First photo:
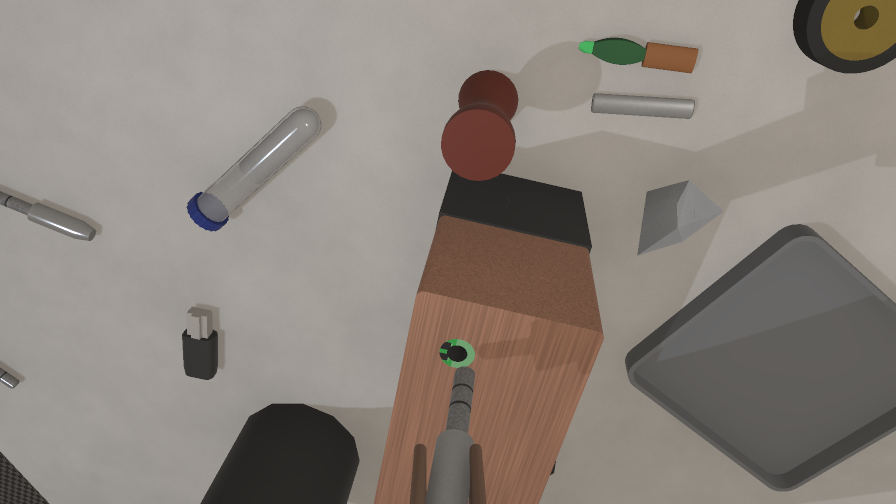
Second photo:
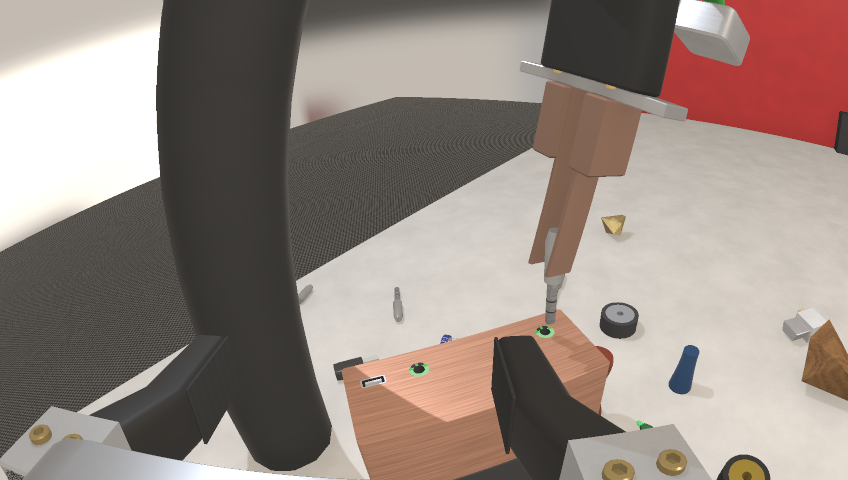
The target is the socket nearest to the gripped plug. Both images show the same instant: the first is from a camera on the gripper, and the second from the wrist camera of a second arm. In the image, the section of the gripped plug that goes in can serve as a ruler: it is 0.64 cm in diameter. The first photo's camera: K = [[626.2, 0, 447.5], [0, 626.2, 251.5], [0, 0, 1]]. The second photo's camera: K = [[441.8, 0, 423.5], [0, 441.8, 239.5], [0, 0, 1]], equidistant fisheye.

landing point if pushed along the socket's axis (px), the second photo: (549, 334)
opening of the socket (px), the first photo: (457, 353)
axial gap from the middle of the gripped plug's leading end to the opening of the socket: 10 mm
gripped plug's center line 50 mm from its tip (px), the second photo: (554, 248)
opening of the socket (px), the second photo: (545, 331)
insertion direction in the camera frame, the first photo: [0.11, -0.47, 0.88]
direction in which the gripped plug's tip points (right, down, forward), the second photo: [0.10, 0.89, 0.45]
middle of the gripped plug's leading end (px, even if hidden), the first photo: (465, 372)
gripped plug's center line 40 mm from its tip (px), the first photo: (451, 472)

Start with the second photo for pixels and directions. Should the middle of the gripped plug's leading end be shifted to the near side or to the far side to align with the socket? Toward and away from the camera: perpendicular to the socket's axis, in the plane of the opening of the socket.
far side

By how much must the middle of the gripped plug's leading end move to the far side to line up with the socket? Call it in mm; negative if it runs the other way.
2
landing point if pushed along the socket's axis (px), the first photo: (467, 353)
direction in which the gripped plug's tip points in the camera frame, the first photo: [0.11, -0.47, 0.88]
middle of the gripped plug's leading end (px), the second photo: (550, 322)
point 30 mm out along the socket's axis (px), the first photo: (446, 418)
